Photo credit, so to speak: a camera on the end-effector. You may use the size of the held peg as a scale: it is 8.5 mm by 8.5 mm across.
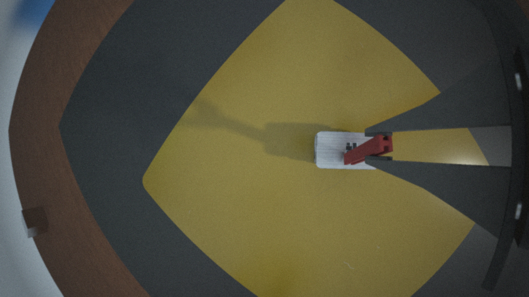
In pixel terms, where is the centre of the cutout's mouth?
x=351, y=148

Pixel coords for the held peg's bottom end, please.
x=348, y=159

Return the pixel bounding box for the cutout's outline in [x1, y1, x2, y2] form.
[345, 142, 356, 154]

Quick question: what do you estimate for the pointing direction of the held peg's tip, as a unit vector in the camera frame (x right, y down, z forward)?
[0.06, 0.20, 0.98]

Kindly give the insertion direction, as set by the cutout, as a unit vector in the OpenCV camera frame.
[0.17, -0.02, 0.99]

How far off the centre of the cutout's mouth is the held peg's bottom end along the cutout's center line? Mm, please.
Unclear from nearly end-on: about 0 to 11 mm. A look from the side would settle it.

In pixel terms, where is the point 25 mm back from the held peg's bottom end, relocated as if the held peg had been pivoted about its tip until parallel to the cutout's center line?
x=357, y=162

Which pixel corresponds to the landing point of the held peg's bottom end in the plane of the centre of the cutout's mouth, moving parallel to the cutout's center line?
x=347, y=159

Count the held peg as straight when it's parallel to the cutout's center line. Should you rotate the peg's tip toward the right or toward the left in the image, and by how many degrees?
Toward the right, 6°

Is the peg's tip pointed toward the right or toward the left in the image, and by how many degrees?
Toward the left, 6°

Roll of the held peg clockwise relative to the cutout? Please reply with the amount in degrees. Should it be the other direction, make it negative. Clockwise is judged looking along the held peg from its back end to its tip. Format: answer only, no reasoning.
-2

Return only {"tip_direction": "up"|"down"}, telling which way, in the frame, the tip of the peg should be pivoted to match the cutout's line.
{"tip_direction": "up"}

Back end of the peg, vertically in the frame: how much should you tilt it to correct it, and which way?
13°, down

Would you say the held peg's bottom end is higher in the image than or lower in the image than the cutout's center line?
Lower

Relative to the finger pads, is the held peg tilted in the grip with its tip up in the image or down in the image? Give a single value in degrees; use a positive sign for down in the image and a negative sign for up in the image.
12

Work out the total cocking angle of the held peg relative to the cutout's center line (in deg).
14 degrees

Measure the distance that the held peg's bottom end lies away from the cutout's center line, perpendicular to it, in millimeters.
9 mm
